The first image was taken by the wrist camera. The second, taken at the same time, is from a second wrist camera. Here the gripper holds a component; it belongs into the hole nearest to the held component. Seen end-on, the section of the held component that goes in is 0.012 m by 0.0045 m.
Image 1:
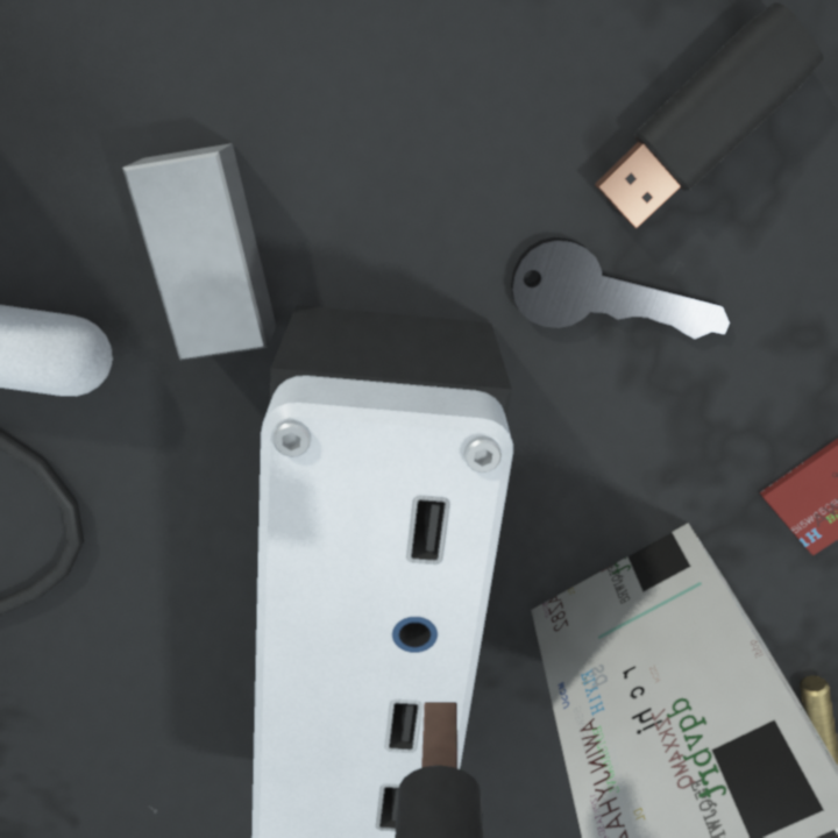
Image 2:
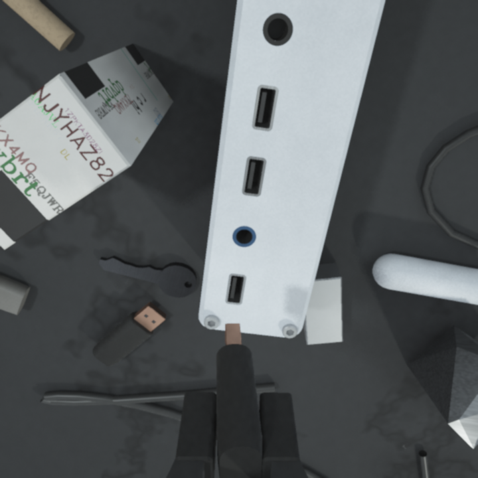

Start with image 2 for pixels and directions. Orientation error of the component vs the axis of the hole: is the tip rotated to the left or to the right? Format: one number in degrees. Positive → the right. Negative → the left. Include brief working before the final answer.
Tip at (232, 338)
30 mm back along its center line: (237, 414)
If it were straight, that would be at (230, 416)
The difference has a component of 6.7 px to the right
At about 4.0 px/mm, that's 6.7 / 4.0 = 1.7 mm
Its tail end leans asin(1.7 / 30) = 3° that way, so its tip points to the left
Final answer: -3

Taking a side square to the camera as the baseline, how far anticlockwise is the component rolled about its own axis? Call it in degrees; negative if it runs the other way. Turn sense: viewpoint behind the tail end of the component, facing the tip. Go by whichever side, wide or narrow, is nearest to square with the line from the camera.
-3

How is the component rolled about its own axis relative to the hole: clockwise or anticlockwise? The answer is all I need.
anticlockwise

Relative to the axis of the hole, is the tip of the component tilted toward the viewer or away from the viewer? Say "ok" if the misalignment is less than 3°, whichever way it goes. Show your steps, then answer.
Tip at (232, 338)
30 mm back along its center line: (237, 414)
If it were straight, that would be at (230, 416)
The difference has a component of 2.2 px toward the viewer
At about 2.86 px/mm, that's 2.2 / 2.86 = 0.8 mm
Its tail end leans asin(0.8 / 30) = 2° that way, so its tip points away from the viewer
Final answer: ok

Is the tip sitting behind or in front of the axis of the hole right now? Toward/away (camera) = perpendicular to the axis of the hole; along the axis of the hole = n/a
in front

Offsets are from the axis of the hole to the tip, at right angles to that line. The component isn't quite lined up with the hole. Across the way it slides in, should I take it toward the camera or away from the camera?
away
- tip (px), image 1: (441, 732)
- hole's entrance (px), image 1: (427, 530)
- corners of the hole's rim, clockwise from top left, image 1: (417, 499), (445, 501), (438, 560), (410, 558)
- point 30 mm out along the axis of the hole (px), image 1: (433, 644)
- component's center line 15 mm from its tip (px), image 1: (439, 829)
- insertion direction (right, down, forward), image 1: [-0.02, -0.42, 0.91]
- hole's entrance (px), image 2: (235, 289)
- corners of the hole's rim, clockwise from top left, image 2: (231, 275), (244, 276), (239, 303), (227, 301)
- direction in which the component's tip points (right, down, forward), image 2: [-0.05, -0.44, 0.90]
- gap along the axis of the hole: 39.1 mm
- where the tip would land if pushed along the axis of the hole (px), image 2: (234, 272)
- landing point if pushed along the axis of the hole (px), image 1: (432, 566)

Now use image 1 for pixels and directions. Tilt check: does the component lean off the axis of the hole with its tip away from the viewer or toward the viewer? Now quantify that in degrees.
toward, 1°
